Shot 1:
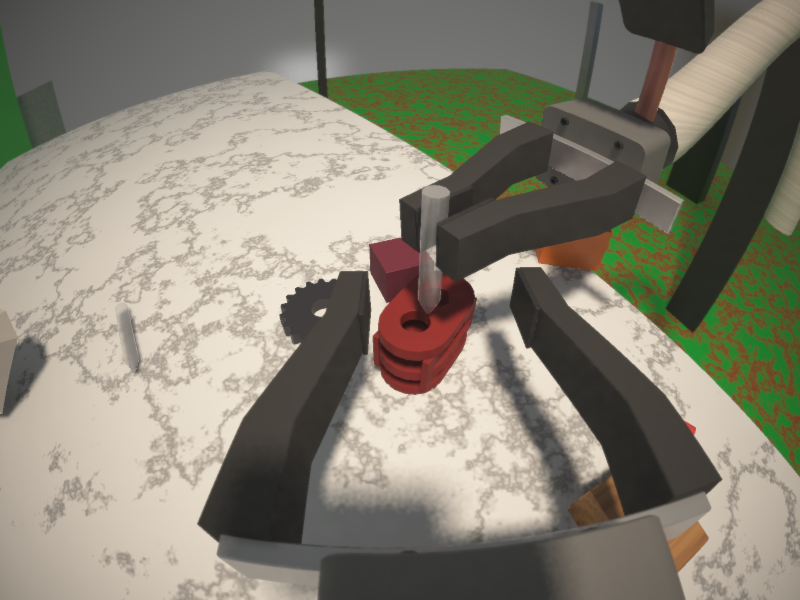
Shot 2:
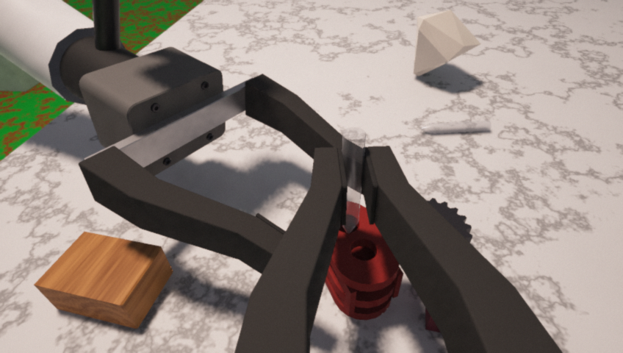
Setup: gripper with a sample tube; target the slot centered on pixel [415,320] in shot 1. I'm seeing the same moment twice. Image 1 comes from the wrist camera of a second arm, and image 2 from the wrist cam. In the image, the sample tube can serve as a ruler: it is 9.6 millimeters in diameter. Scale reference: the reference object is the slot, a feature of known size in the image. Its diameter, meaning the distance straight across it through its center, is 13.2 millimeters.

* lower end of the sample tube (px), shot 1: [428, 312]
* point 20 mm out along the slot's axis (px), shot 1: [417, 286]
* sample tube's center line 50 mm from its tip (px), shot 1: [434, 215]
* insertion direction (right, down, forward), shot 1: [-0.02, 0.72, 0.69]
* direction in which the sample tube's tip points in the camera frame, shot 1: [0.00, 0.71, 0.70]
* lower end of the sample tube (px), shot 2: [348, 231]
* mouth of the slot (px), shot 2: [347, 222]
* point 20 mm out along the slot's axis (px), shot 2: [348, 195]
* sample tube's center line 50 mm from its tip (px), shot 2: [353, 152]
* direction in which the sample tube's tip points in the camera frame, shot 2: [0.02, 0.78, 0.63]
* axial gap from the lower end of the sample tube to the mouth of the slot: 1 mm
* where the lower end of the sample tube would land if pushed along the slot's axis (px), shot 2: [348, 233]
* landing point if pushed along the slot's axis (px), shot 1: [427, 313]
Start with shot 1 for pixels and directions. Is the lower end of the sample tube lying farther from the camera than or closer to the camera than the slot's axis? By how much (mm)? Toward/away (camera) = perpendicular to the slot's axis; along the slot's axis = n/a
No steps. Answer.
farther, 5 mm
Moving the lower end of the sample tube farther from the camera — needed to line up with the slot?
no
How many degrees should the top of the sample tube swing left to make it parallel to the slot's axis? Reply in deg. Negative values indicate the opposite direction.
-1
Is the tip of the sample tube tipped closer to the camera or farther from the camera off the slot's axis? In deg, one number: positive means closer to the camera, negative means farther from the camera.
-1
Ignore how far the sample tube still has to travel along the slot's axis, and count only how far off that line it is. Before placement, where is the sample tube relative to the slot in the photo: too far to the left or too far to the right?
It's too far to the right.
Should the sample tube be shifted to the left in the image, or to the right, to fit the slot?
It should be shifted to the left.
